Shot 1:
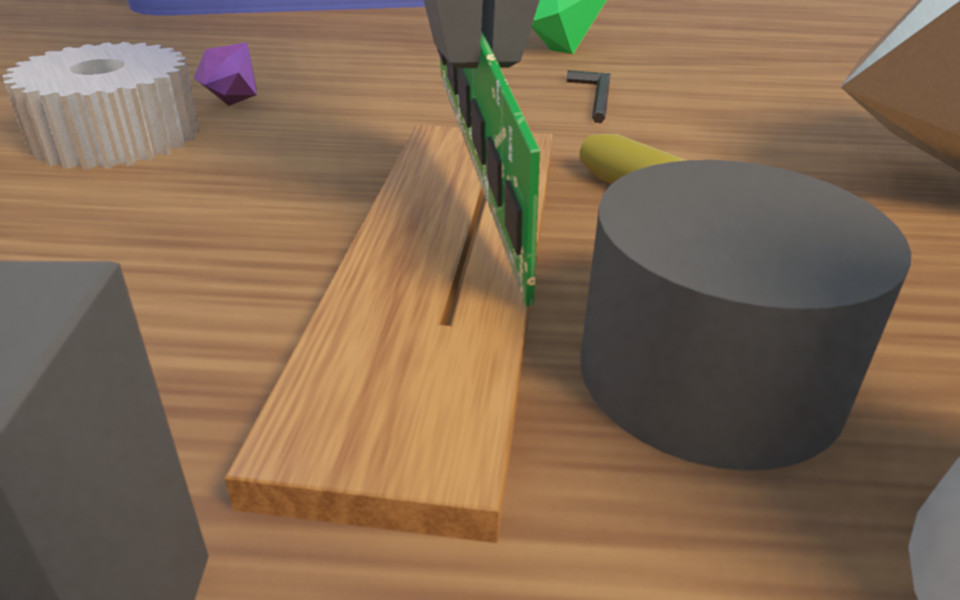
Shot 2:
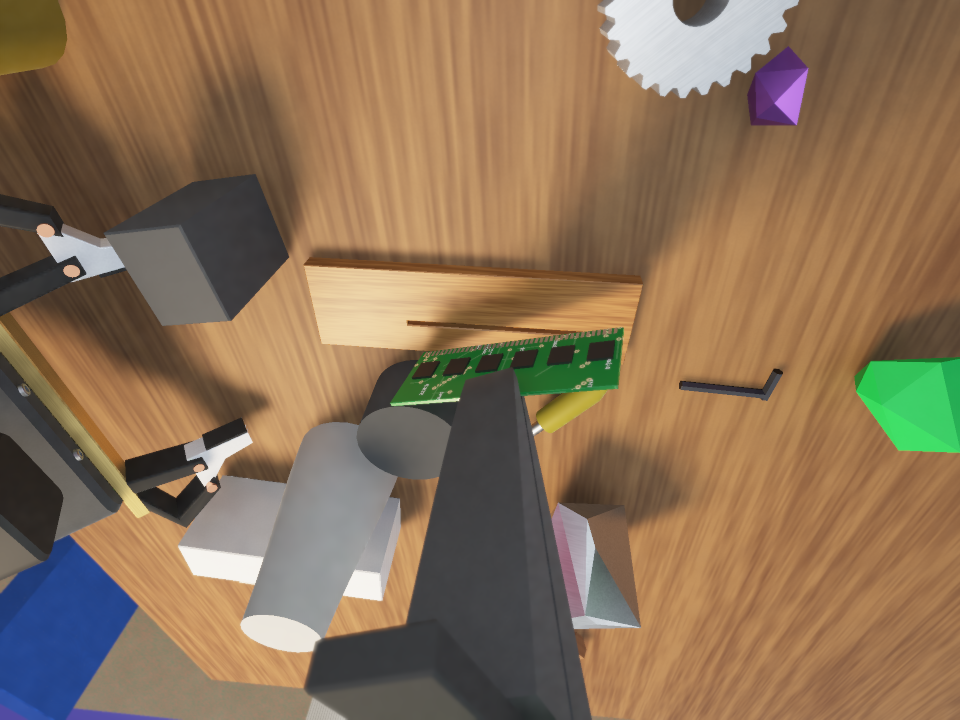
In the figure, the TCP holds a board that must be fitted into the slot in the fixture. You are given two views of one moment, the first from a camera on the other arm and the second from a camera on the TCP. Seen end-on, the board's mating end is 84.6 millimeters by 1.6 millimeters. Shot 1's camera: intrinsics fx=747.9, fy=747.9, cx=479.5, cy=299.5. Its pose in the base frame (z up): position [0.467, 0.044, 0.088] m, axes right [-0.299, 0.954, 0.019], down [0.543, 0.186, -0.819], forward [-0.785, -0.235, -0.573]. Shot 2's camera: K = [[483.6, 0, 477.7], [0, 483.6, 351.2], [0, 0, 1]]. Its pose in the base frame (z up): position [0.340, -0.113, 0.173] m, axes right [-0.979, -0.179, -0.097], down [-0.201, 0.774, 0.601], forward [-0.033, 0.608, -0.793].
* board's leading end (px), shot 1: [479, 173]
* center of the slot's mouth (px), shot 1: [477, 213]
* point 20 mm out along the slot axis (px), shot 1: [478, 129]
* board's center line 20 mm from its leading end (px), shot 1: [477, 93]
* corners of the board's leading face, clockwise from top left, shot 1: [442, 83], [448, 82], [531, 298], [522, 299]
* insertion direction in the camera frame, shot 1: [-0.02, 0.82, 0.57]
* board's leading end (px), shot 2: [515, 342]
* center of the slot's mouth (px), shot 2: [508, 329]
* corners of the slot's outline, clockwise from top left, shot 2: [411, 321], [609, 334], [608, 338], [411, 325]
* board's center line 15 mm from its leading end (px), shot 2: [505, 364]
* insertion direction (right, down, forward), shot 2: [0.10, -0.60, 0.79]
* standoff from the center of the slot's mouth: 9 mm
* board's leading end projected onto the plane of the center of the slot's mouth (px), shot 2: [515, 330]
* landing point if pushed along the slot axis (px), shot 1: [478, 207]
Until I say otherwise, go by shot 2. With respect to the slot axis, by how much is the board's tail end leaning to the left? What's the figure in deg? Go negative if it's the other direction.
11
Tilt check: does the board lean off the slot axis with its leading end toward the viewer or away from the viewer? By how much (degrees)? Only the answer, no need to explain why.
away, 1 degree
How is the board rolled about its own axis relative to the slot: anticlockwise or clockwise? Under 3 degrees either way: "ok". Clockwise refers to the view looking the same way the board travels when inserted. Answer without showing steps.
anticlockwise
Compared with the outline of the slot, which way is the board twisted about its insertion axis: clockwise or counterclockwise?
It's twisted counterclockwise.
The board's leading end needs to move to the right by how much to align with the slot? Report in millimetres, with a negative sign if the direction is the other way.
-3
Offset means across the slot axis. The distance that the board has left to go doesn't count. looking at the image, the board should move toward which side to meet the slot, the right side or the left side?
the left side
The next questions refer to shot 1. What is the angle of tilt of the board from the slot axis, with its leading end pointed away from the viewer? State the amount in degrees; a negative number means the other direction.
11
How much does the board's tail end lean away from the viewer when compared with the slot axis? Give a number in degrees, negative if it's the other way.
-11
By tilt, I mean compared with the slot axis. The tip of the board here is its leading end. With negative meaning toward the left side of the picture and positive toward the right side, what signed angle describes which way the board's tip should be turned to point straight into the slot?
-2°
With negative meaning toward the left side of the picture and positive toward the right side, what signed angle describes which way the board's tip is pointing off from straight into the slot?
+2°
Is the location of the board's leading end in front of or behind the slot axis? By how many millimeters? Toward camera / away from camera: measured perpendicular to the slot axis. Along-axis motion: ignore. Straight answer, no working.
behind, 3 mm
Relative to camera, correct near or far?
Near
